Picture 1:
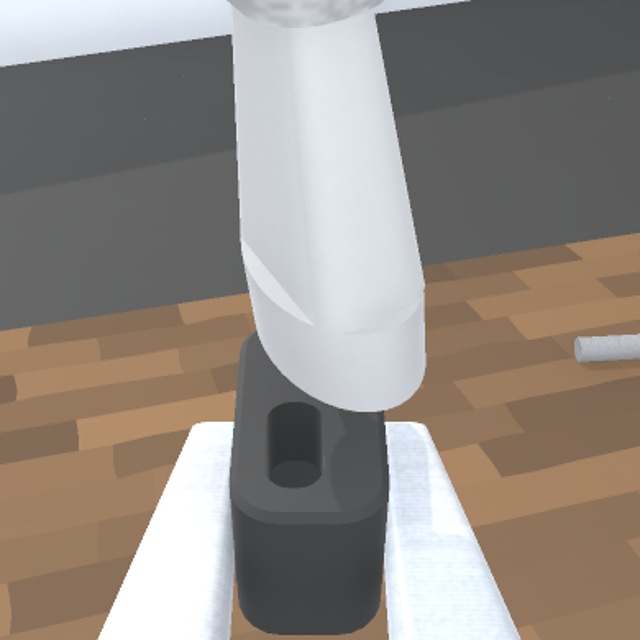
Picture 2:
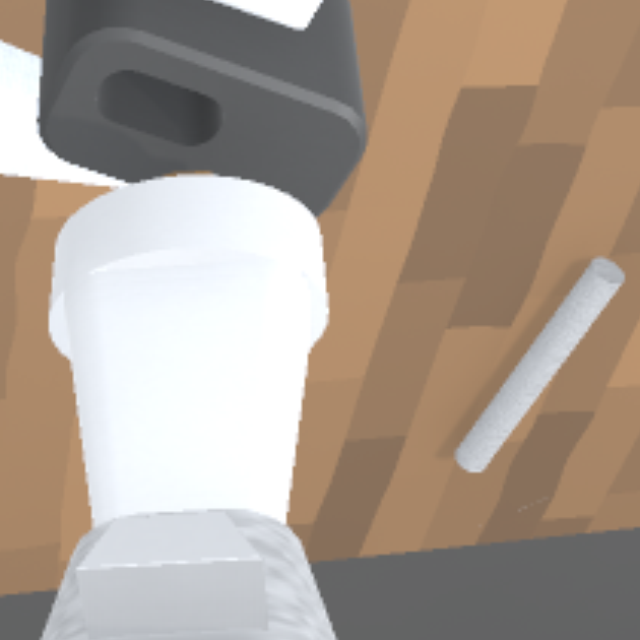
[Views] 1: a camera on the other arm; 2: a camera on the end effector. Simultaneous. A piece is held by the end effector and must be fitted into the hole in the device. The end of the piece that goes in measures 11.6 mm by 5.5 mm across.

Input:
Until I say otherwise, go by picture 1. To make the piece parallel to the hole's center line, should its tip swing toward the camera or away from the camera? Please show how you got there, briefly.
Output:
If it were straight, the piece would be seen about 44° from end-on
It's seen about 41° from end-on
Its rear end leans 44 - 41 = 3° toward the camera, so its tip points away from the camera
Answer: toward
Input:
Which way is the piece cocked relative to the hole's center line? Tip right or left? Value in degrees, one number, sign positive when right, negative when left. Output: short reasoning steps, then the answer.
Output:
Tip at (344, 394)
30 mm back along its center line: (321, 193)
If it were straight, that would be at (350, 181)
The difference has a component of 29.4 px left
At about 10.15 px/mm, that's 29.4 / 10.15 = 2.9 mm
Its rear end leans asin(2.9 / 30) = 6° that way, so its tip points right
Answer: +6
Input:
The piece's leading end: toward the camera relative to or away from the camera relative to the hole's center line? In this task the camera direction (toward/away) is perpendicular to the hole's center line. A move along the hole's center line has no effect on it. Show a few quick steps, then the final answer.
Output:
Picture 1: tip at (344, 394), hole at (294, 443)
Picture 2: tip at (188, 182), hole at (159, 108)
Let g be the gap along the axis, d the offset away from picture 1's camera, and s the offset to the right in picture 1
s ≈ 5.7 mm
In picture 1 it looks 5.6 mm out along the axis: 0.66 g + 0.75 d - 0.03 s = 5.6
In picture 2 it looks 2.8 mm across the axis (right is positive): 0.91 d - 0.41 s = 2.8
Solving: g = 2.3 mm, d = 5.6 mm
Answer: away
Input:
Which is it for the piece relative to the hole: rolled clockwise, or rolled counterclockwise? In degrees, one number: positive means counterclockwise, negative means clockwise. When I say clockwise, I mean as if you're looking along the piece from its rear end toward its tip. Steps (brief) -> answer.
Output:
Across its tip, its midline runs from (334, 398) to (353, 389)
Matched to the hole, that would run from (333, 394) to (355, 393)
So it's rolled about 29° counterclockwise
Answer: +29
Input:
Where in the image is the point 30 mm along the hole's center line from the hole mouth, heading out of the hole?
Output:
(291, 233)
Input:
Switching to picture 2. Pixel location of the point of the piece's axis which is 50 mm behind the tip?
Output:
(188, 546)
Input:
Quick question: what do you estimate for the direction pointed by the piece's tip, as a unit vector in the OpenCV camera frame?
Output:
[-0.01, -0.63, 0.77]
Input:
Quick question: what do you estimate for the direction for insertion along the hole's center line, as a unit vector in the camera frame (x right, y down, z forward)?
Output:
[-0.02, -0.72, 0.70]
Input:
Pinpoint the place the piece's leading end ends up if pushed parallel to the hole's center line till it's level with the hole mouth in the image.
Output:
(187, 168)
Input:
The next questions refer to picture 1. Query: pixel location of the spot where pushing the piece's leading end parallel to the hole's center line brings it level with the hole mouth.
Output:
(343, 407)
